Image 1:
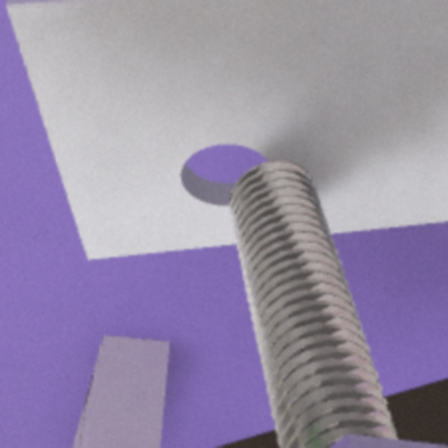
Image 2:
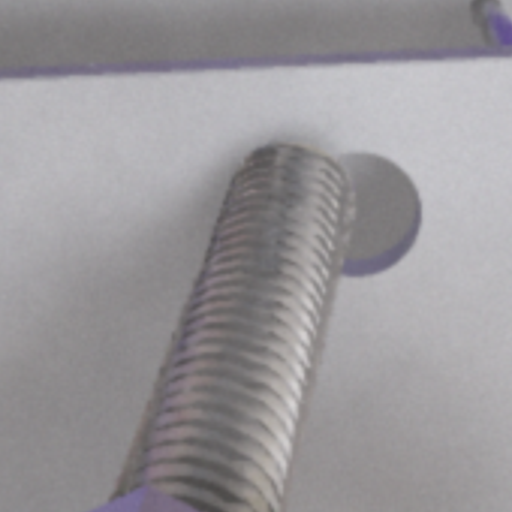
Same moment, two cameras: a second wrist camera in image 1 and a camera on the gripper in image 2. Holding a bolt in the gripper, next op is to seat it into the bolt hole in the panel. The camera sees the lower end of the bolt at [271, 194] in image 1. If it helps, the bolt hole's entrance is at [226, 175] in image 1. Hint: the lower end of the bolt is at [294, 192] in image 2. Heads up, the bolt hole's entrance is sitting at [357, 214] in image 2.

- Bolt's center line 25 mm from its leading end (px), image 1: [295, 283]
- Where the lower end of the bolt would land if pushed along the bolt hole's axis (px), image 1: [271, 186]
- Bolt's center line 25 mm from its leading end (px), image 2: [258, 311]
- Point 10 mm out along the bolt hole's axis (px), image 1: [224, 218]
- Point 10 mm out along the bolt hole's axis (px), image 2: [361, 244]
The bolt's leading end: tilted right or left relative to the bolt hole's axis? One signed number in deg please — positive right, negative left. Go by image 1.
-8.9
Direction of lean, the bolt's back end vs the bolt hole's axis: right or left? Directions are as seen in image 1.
Right
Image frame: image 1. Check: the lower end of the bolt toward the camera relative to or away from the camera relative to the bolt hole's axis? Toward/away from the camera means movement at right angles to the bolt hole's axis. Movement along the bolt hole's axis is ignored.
Away
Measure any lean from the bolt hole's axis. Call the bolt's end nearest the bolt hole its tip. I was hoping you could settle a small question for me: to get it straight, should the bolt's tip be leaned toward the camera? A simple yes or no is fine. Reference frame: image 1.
Yes
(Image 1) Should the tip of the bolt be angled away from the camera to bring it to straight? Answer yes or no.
no
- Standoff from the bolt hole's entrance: 2.1 mm
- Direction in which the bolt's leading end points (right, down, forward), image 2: [0.15, -0.33, 0.93]
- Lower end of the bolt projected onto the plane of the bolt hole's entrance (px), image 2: [294, 187]
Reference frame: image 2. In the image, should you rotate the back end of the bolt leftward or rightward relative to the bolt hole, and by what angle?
Rightward, 11.2°
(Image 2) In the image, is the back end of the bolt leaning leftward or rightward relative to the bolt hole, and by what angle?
Leftward, 11.2°
